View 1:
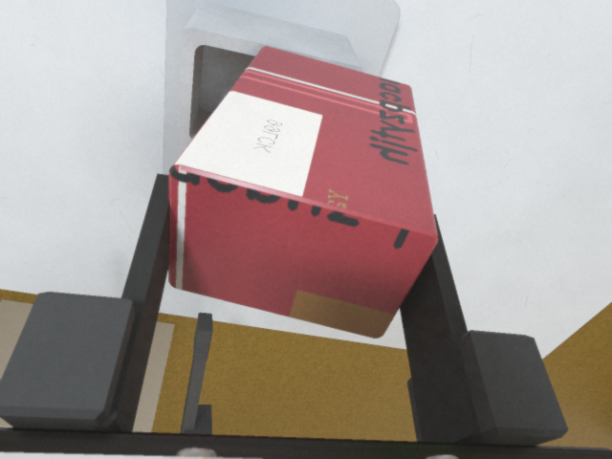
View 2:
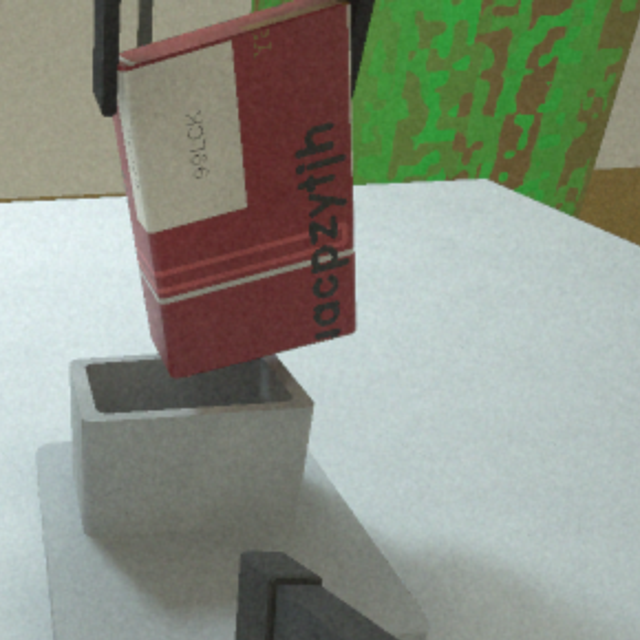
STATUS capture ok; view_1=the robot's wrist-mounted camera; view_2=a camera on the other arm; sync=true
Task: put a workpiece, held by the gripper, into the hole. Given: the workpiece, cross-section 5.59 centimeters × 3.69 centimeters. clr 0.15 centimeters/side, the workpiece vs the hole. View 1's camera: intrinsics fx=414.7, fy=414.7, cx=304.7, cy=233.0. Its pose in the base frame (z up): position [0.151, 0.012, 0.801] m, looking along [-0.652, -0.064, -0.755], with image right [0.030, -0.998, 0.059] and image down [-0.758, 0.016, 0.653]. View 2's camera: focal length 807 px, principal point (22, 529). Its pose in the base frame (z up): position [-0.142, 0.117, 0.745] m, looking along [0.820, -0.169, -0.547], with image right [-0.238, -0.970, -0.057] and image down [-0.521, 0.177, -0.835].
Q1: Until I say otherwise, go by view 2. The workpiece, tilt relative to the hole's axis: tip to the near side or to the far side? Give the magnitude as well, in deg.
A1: far side, 4°
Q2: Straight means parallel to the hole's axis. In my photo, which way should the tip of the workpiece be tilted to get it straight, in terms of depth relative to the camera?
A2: Toward the camera
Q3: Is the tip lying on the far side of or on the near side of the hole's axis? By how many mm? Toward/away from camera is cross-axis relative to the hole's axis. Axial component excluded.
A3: far side, 13.5 mm
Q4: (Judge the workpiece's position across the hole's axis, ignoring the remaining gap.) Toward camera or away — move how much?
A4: 13.5 mm toward the camera.
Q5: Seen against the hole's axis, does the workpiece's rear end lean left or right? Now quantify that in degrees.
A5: left, 11°
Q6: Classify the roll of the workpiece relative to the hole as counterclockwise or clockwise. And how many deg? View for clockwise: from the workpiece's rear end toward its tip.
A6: counterclockwise, 1°
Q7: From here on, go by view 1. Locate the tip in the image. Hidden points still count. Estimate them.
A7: (325, 113)
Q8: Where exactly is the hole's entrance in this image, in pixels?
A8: (266, 110)
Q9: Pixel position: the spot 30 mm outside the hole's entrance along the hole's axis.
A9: (265, 147)
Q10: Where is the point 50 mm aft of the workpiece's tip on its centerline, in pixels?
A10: (308, 182)
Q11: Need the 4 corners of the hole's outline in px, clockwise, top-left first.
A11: (195, 42), (350, 77), (323, 164), (188, 140)
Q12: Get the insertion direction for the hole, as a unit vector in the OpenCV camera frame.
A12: [-0.06, -0.65, 0.76]
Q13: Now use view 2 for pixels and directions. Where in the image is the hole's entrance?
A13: (183, 381)
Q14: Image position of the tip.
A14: (247, 335)
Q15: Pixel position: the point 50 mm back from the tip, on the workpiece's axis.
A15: (230, 171)
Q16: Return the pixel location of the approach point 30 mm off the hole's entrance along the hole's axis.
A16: (188, 286)
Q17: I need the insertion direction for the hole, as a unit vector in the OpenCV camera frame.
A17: [0.06, 0.83, 0.55]
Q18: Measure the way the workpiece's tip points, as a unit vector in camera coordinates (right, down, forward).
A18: [0.25, 0.80, 0.55]
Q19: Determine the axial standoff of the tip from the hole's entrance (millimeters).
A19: 10.5 mm
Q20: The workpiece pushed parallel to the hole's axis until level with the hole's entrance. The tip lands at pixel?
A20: (244, 366)
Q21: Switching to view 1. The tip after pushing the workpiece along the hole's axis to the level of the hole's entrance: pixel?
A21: (322, 101)
